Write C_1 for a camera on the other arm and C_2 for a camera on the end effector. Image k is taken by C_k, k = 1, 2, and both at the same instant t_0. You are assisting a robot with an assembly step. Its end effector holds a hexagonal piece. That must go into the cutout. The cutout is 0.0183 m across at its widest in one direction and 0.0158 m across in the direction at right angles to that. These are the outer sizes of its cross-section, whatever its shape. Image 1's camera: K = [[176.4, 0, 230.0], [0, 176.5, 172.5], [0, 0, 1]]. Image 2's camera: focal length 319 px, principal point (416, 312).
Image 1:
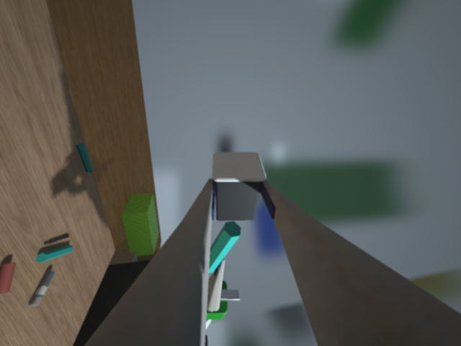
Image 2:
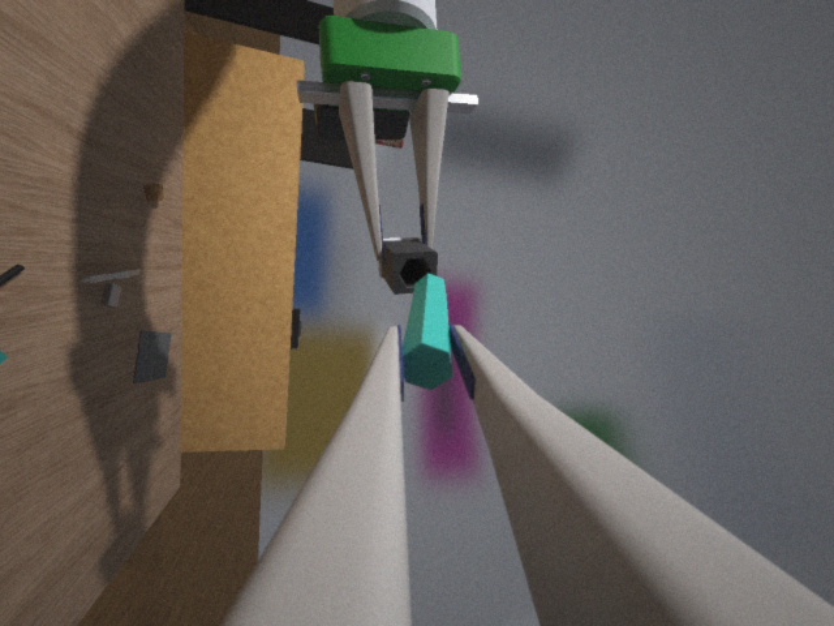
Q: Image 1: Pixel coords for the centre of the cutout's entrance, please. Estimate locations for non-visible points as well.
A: (234, 206)
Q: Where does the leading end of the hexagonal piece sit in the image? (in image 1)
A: (232, 228)
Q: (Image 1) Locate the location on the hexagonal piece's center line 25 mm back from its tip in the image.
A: (222, 244)
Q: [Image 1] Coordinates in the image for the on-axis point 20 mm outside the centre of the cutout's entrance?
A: (233, 223)
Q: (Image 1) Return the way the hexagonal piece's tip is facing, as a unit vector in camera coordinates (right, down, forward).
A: [0.36, -0.73, -0.57]
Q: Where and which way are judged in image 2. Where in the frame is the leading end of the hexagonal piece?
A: (430, 288)
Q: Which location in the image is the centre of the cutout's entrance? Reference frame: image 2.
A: (415, 273)
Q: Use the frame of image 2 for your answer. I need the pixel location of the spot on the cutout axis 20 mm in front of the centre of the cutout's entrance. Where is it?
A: (426, 284)
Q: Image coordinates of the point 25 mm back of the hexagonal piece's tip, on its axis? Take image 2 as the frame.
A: (429, 308)
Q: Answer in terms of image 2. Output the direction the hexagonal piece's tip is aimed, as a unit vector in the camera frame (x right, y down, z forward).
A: [0.06, -0.38, 0.92]
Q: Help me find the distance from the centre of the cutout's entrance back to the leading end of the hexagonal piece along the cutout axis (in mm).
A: 27.6 mm
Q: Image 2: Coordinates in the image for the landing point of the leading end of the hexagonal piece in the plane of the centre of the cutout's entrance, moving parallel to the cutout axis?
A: (415, 273)
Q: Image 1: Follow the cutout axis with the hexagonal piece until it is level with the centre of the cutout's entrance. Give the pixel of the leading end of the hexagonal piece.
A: (234, 206)
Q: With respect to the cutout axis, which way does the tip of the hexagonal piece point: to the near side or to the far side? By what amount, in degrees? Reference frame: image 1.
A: Far side, 3 deg
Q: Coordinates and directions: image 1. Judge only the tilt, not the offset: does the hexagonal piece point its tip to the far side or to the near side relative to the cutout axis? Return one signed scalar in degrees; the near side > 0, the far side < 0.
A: -3
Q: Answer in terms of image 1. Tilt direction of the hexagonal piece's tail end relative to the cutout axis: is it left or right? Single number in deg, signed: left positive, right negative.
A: 19
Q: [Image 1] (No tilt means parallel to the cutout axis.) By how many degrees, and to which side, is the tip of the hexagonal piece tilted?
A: 19° to the right
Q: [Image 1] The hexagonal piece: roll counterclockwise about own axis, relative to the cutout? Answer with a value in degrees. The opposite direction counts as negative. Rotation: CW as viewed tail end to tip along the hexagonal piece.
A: -19
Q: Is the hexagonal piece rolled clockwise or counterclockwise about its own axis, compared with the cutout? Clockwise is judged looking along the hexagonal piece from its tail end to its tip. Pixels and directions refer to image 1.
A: Clockwise
